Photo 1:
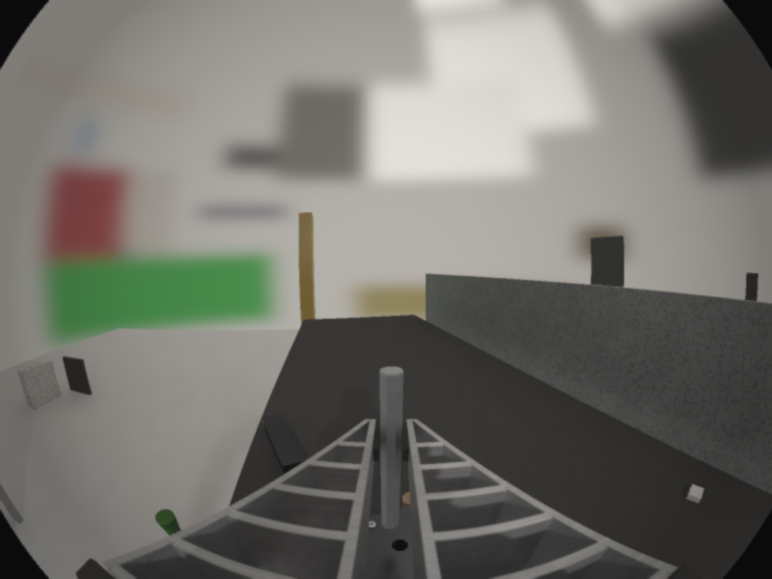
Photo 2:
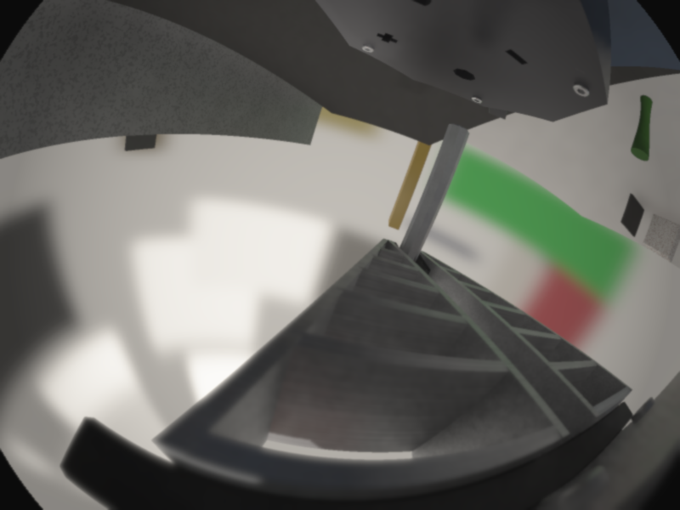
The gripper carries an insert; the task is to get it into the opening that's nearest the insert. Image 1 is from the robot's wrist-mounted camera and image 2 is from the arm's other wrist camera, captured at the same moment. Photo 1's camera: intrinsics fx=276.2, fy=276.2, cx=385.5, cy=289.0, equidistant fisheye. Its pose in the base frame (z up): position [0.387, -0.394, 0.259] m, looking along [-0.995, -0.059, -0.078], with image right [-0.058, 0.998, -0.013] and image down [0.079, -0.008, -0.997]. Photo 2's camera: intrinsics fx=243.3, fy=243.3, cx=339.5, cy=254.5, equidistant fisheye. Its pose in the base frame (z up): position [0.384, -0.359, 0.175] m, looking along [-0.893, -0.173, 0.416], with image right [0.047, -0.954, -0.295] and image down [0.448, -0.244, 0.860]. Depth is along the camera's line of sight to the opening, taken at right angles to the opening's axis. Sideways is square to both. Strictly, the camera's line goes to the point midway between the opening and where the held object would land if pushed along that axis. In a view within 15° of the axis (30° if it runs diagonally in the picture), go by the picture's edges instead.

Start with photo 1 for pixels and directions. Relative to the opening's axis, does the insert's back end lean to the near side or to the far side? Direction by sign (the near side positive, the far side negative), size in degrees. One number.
0
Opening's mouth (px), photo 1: (399, 545)
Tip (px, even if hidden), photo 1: (390, 523)
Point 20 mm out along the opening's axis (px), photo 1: (400, 522)
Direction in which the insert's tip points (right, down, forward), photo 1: [0.00, 1.00, 0.08]
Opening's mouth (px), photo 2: (464, 74)
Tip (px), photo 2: (459, 127)
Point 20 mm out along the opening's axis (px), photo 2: (448, 125)
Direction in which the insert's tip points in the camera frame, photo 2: [0.31, -0.86, -0.41]
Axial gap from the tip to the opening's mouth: 0.019 m
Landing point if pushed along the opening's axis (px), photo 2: (474, 80)
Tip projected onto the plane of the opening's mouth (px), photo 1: (390, 544)
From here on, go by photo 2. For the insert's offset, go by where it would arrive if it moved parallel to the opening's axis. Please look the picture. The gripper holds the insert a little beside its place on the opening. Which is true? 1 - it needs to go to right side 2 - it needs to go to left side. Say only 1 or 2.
2
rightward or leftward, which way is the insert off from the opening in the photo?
rightward
